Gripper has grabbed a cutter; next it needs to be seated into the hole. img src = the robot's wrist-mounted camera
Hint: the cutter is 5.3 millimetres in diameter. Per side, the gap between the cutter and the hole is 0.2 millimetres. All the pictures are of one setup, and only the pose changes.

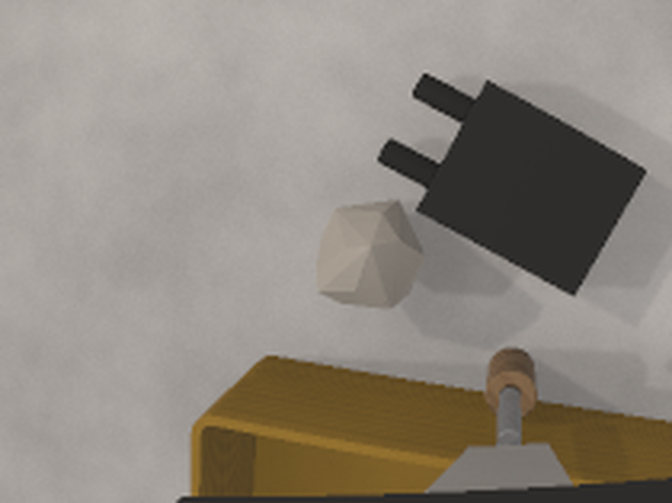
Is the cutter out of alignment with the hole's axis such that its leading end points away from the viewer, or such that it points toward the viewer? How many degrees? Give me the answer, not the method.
0.0 deg

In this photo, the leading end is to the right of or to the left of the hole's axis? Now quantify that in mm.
0.4 mm left

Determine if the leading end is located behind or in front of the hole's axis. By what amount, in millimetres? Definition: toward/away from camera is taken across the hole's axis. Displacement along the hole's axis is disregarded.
2.9 mm in front

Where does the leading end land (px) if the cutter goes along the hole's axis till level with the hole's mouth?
(509, 385)

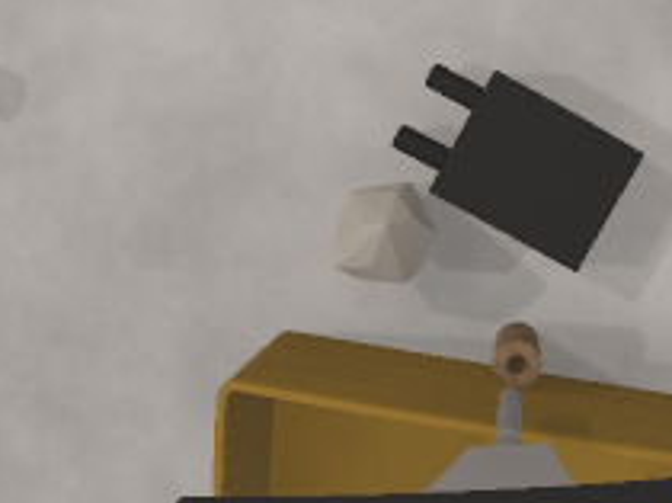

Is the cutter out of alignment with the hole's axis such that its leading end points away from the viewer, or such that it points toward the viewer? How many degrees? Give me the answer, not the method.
0.0 deg

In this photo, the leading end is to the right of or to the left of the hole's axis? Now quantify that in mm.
2.1 mm left

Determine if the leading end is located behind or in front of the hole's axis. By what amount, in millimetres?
1.0 mm behind

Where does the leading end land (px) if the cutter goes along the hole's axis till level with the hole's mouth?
(510, 369)

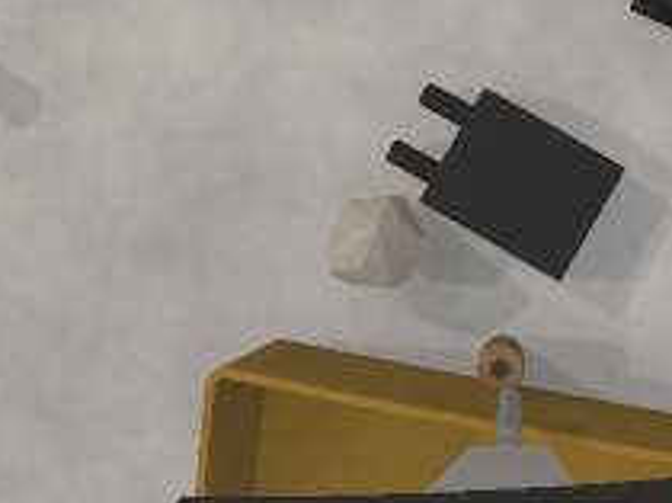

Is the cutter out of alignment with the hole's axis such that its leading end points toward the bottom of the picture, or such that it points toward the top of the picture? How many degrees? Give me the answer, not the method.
6.5 deg up

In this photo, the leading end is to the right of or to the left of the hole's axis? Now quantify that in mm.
2.8 mm right

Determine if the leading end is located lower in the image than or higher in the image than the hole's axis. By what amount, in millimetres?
1.5 mm lower

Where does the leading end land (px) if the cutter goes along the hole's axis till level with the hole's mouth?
(510, 375)

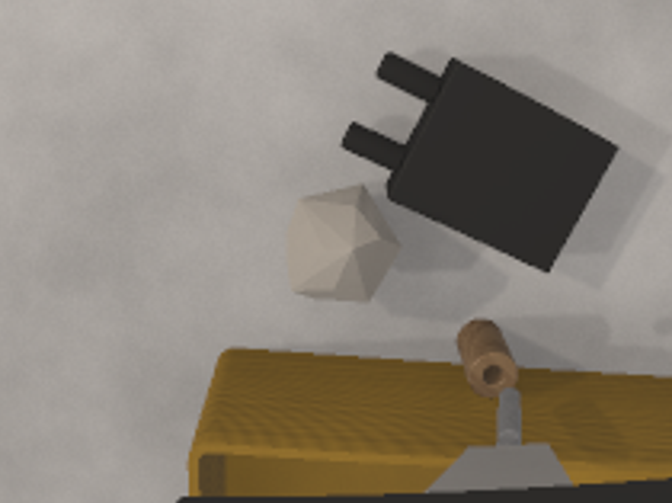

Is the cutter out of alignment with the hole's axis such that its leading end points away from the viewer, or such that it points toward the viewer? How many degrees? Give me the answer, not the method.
13.1 deg away

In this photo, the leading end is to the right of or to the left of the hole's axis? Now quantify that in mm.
1.9 mm right

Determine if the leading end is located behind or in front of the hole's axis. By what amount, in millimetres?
0.8 mm in front

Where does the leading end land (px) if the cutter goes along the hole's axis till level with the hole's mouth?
(499, 371)

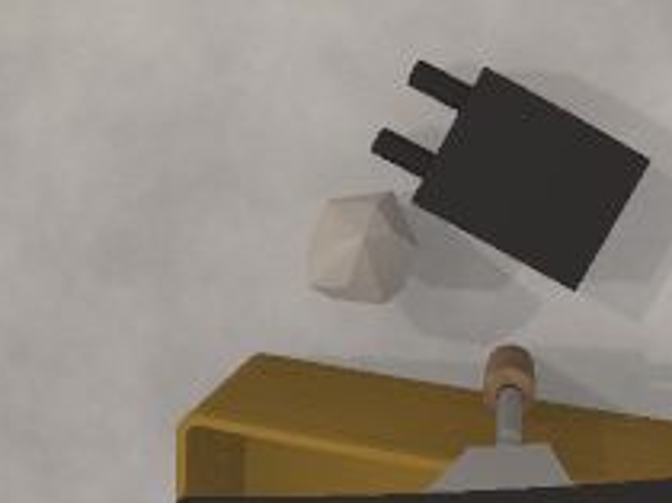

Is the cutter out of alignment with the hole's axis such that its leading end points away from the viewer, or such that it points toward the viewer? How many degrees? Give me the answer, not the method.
0.0 deg

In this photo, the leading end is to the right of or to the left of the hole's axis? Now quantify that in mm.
0.0 mm

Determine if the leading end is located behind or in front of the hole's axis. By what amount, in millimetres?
0.0 mm

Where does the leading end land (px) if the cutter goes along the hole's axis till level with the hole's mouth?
(509, 395)

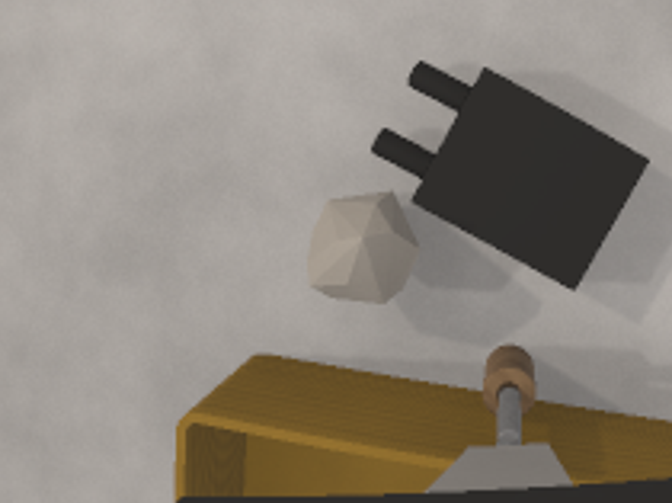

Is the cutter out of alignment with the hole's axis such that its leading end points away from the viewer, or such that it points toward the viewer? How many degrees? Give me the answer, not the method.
0.6 deg toward

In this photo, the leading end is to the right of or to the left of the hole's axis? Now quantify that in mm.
0.1 mm right

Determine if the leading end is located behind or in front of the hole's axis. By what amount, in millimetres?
0.1 mm behind

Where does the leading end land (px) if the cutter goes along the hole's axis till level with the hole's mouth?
(509, 394)

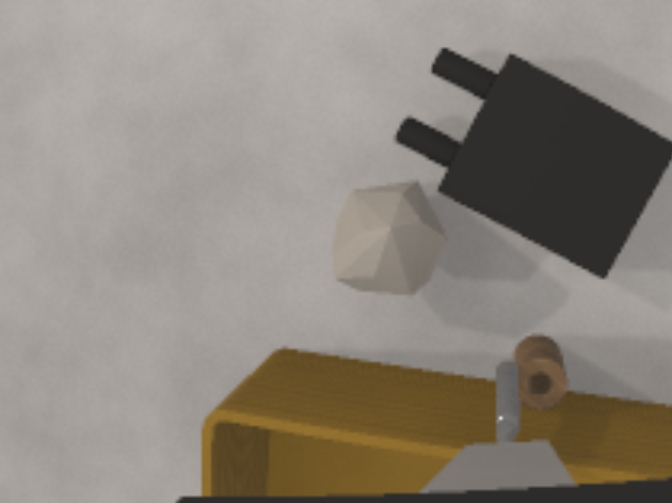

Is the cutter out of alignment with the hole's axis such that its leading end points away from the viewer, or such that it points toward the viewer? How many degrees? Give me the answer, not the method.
7.4 deg toward

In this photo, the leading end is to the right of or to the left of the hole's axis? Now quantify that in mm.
8.0 mm left

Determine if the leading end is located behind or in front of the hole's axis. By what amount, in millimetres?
4.5 mm in front

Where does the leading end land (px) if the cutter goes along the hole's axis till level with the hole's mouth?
(507, 369)
